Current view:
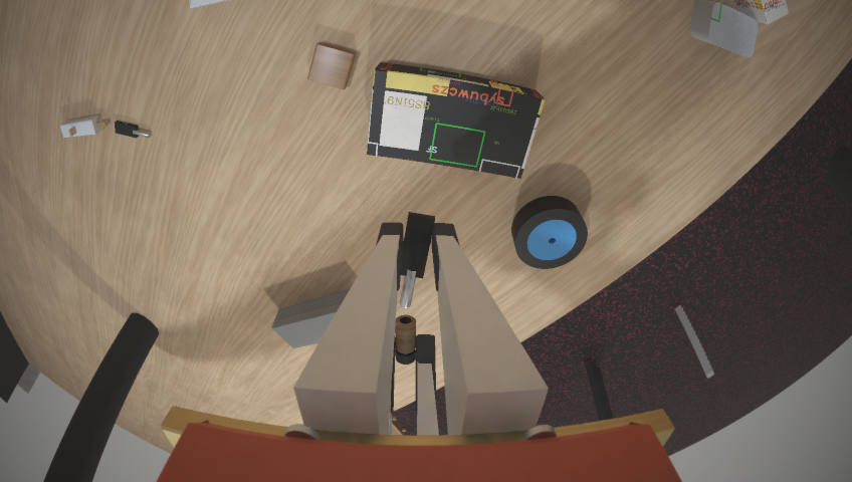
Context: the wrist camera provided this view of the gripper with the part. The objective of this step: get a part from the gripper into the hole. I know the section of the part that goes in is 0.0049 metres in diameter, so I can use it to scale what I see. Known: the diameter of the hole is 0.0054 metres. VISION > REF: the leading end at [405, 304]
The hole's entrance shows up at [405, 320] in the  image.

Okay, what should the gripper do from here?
Swing the part's rear end 8.9° left, pivoting on its leading end. Move the part 3.6 mm farther from the camera. Then push it straight in.
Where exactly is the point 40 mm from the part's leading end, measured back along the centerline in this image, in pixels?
[421, 216]
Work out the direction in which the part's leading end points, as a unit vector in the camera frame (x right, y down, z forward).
[-0.17, 0.91, 0.38]
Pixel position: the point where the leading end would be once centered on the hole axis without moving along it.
[405, 300]
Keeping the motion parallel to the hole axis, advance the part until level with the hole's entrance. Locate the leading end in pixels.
[405, 324]
